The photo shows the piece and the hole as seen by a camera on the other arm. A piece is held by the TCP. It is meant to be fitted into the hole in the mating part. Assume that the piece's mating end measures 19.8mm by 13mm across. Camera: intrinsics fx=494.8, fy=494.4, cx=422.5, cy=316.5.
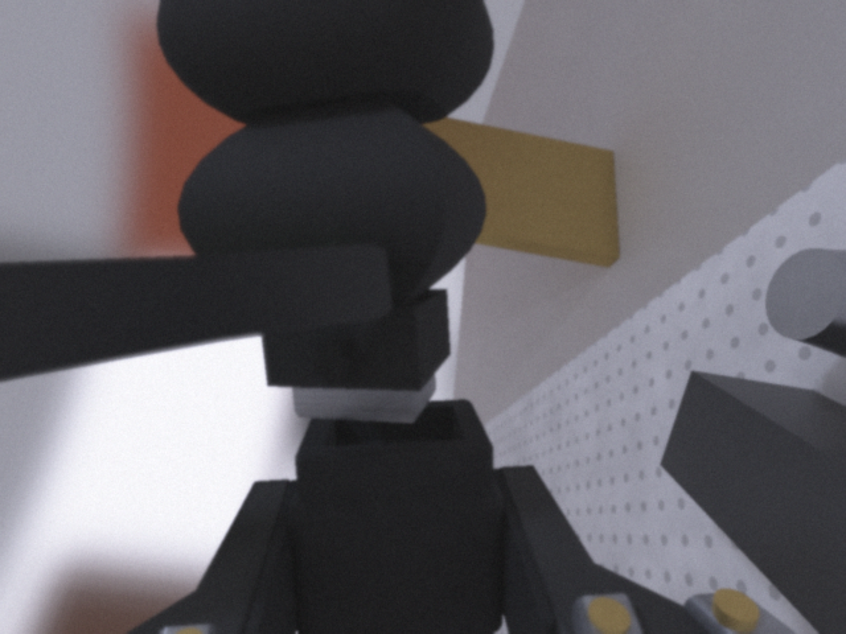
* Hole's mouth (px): (394, 424)
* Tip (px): (369, 405)
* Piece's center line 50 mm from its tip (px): (341, 81)
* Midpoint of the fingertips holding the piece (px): (374, 276)
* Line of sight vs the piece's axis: 70.4°
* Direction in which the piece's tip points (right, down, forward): [0.06, 0.98, 0.17]
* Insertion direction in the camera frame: [0.03, 0.99, 0.17]
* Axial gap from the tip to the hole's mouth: 5 mm
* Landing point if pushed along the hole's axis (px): (370, 434)
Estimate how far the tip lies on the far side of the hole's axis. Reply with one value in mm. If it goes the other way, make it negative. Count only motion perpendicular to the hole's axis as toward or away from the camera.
-4
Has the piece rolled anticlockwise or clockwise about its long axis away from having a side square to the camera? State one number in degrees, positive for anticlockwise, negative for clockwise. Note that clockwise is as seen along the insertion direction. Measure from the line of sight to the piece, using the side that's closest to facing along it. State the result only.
-23.2
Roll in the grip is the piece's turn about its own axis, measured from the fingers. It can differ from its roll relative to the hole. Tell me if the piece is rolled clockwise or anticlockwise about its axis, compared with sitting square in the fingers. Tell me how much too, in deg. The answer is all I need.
Clockwise, 26.0°
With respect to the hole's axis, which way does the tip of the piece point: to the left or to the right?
Right
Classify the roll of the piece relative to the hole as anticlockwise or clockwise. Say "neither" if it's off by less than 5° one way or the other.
Clockwise
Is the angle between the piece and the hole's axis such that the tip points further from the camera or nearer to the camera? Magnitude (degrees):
Further, 0.2°
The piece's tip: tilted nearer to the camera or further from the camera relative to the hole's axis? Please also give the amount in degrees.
Further, 0.2°
